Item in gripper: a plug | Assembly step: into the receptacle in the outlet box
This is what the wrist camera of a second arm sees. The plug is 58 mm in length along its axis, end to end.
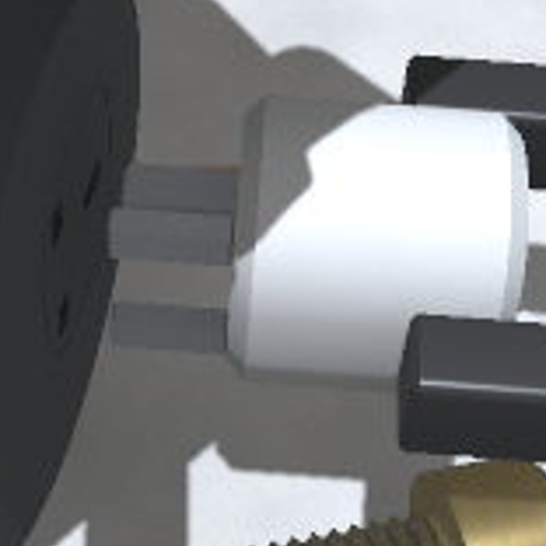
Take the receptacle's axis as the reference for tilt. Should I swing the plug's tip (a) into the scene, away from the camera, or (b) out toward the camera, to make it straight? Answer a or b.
a
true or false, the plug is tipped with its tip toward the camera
true
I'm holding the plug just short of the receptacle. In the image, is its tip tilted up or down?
Down
